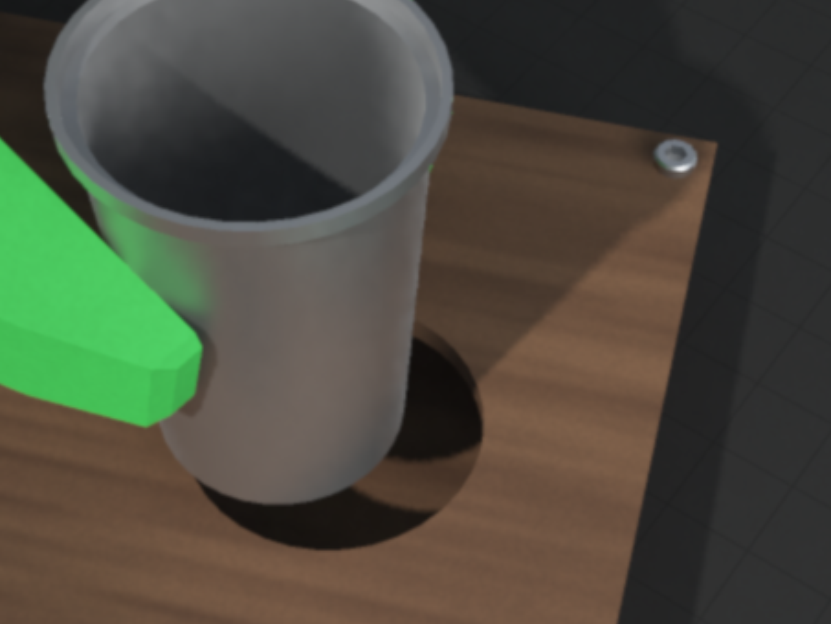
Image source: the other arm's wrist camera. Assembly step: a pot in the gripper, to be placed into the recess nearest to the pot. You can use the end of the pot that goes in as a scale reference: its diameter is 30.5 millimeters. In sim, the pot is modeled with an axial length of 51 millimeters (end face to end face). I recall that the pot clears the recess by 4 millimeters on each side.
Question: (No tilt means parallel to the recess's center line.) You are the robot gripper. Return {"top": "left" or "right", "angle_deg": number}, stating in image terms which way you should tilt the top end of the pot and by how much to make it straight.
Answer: {"top": "left", "angle_deg": 2}
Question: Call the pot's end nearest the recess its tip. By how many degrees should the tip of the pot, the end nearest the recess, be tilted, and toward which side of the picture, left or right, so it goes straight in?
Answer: 2° to the right
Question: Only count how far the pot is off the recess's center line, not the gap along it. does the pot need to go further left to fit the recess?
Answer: no
